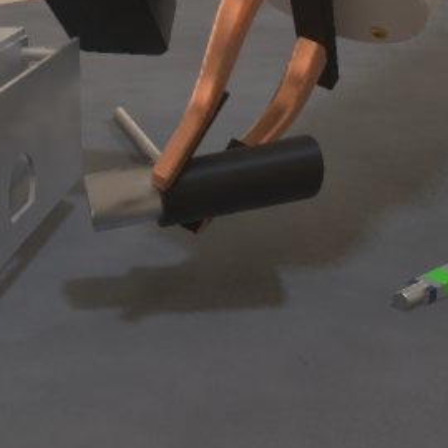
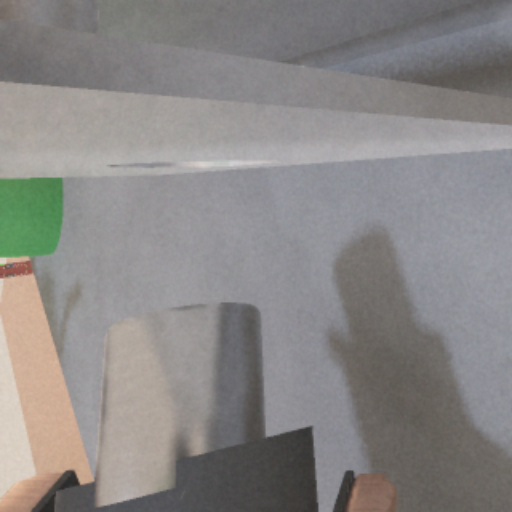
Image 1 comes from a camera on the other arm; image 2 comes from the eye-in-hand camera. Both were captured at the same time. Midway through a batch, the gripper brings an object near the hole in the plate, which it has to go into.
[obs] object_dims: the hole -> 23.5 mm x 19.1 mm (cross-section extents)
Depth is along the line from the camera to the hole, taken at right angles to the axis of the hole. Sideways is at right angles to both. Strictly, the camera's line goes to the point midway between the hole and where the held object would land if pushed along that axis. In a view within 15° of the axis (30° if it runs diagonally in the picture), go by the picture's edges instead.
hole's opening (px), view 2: [206, 164]
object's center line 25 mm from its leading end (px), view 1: [175, 193]
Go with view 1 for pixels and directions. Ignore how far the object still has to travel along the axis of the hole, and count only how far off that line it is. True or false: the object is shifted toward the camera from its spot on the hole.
True
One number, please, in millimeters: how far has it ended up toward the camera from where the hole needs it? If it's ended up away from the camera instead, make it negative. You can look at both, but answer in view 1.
+8.0 mm
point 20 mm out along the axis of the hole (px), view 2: [209, 300]
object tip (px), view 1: [90, 210]
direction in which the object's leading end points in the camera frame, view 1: [-0.98, 0.20, 0.07]
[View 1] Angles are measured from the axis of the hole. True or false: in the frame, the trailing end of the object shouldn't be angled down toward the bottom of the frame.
False
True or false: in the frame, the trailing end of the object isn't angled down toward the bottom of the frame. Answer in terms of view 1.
True
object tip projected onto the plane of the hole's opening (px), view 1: [12, 202]
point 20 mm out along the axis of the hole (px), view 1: [84, 196]
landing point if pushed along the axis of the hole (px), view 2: [186, 166]
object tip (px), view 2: [188, 319]
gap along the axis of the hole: 24.2 mm
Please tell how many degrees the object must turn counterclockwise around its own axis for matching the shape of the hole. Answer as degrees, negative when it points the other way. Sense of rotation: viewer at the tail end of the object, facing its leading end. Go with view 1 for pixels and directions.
28.3
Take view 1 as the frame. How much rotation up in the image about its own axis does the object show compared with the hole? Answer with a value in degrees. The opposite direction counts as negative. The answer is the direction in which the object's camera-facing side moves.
28.3
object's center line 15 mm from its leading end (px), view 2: [187, 422]
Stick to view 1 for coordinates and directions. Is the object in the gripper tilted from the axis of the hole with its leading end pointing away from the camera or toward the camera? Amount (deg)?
toward, 16.8 degrees
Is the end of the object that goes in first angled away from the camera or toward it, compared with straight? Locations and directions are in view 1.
toward
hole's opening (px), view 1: [22, 190]
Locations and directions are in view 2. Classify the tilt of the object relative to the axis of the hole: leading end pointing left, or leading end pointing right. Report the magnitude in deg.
right, 1.1 degrees
